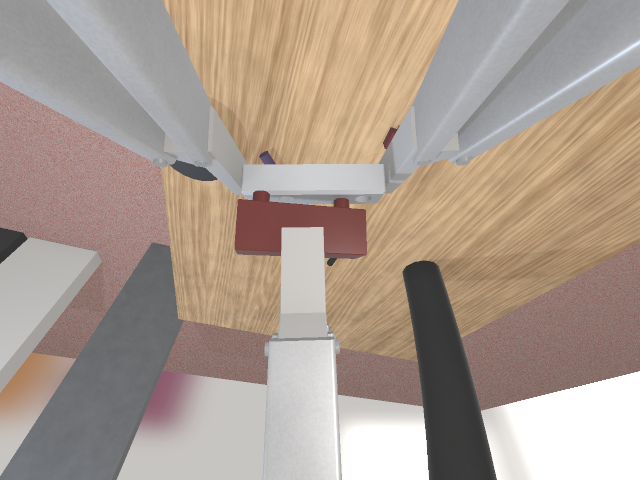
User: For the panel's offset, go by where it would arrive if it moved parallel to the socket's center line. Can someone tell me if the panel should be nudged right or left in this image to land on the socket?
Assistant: It should be nudged right.
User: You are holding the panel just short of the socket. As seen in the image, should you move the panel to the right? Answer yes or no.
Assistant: Yes
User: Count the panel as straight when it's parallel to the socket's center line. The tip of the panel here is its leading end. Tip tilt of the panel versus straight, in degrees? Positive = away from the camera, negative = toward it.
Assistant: -1.6°
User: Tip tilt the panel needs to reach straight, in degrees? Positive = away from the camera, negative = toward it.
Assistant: +1.6°
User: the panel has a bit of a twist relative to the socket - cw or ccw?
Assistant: cw
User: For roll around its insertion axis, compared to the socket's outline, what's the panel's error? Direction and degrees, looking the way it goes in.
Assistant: Clockwise 12.0°
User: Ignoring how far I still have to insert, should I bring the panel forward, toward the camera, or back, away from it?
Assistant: I should bring it back.
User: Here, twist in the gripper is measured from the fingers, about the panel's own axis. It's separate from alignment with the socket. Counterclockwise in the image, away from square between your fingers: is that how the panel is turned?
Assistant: No
